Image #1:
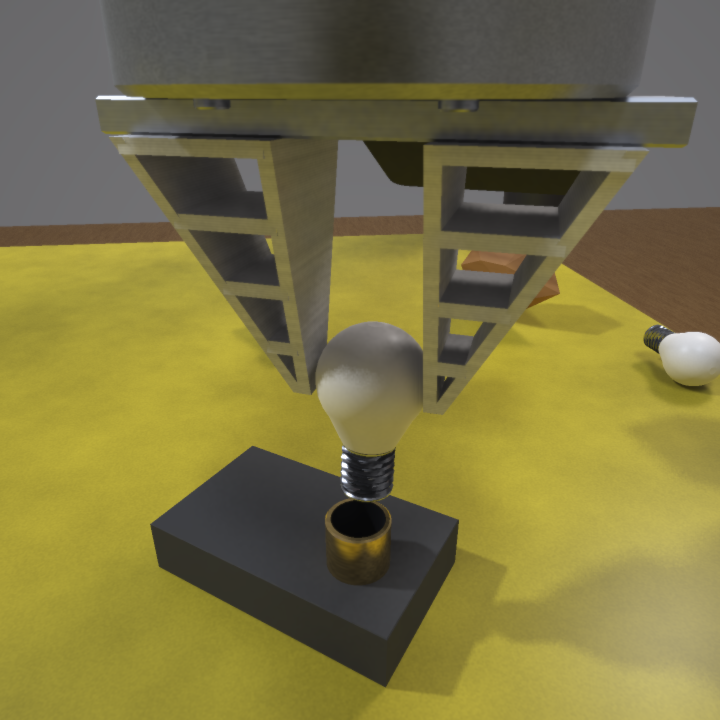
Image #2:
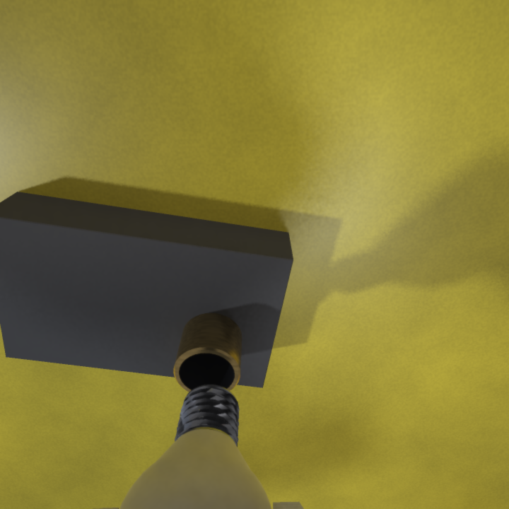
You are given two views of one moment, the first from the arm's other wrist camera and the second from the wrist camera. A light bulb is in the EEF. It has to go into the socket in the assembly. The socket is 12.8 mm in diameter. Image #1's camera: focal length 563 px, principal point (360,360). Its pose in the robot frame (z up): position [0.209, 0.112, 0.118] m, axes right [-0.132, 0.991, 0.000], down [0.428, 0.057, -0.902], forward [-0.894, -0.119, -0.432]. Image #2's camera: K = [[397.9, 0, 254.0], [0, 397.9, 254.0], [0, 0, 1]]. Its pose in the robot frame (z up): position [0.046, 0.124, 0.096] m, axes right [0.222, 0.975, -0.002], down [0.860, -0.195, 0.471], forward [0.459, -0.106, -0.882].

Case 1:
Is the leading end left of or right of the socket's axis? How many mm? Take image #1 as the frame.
1.8 mm right
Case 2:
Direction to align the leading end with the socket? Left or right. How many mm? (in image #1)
1.8 mm left
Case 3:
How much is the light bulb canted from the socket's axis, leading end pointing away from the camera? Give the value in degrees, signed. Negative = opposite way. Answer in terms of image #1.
-5.1
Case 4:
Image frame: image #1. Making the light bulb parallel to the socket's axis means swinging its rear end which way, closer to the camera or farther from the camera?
closer
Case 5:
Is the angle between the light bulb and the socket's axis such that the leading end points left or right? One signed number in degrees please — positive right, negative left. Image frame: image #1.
-2.7
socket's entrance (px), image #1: (358,518)
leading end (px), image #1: (366,487)
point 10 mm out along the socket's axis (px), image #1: (358,483)
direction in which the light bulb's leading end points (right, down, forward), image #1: [-0.05, 0.94, 0.35]
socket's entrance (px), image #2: (206,374)
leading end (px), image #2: (211,405)
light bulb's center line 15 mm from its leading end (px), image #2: (203,468)
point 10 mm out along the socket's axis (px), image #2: (201,409)
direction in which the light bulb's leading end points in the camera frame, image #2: [-0.01, -0.38, 0.92]
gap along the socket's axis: 9.0 mm
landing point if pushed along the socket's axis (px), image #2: (214,373)
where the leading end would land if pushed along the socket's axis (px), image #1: (366,519)
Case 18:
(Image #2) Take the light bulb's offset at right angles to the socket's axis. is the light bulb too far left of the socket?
no
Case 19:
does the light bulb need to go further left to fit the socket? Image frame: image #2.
yes
